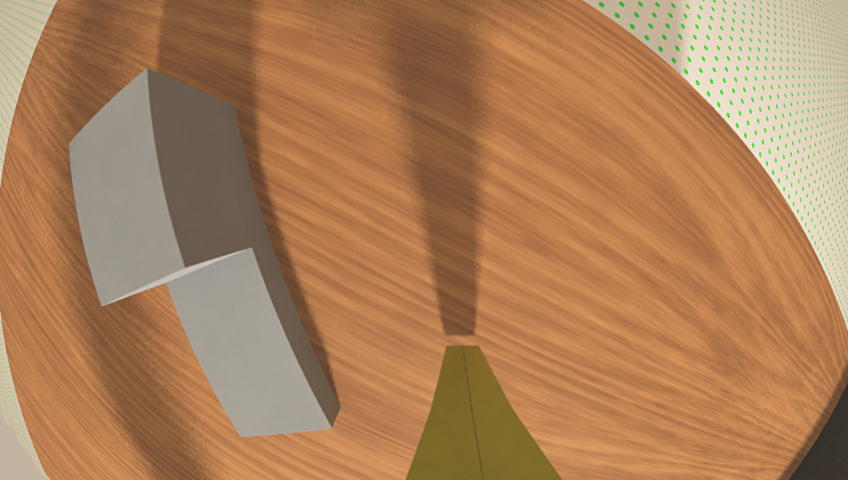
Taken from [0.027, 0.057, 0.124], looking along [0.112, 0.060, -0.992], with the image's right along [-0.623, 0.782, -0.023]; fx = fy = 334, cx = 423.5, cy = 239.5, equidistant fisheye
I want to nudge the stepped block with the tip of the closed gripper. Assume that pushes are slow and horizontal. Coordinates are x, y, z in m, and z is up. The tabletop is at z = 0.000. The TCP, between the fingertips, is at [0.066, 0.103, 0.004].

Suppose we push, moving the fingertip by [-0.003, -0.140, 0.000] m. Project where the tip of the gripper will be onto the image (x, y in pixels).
[208, 133]

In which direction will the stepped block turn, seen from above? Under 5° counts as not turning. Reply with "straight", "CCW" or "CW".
CCW
